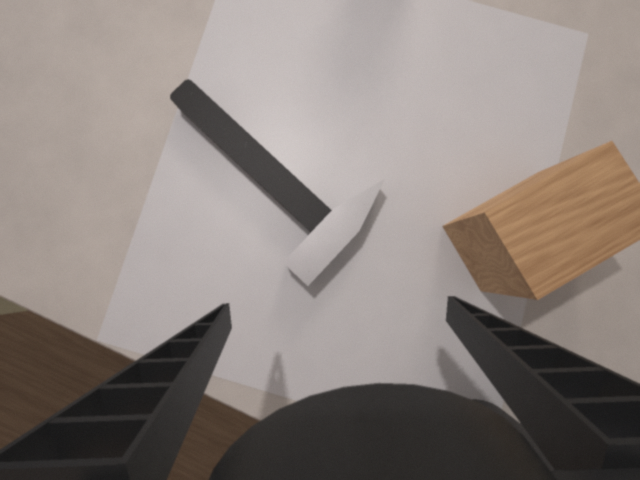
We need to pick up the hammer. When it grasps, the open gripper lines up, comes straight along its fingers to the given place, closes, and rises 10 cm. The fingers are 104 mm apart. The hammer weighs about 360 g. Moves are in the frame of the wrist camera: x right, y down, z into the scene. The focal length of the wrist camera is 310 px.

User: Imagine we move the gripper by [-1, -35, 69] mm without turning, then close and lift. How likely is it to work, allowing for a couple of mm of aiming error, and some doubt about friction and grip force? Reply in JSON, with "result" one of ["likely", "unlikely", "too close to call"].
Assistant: {"result": "too close to call"}

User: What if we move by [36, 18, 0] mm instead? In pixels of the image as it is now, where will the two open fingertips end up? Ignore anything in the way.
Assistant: [304, 352] and [520, 344]

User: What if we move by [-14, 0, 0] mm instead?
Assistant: [201, 315] and [417, 308]
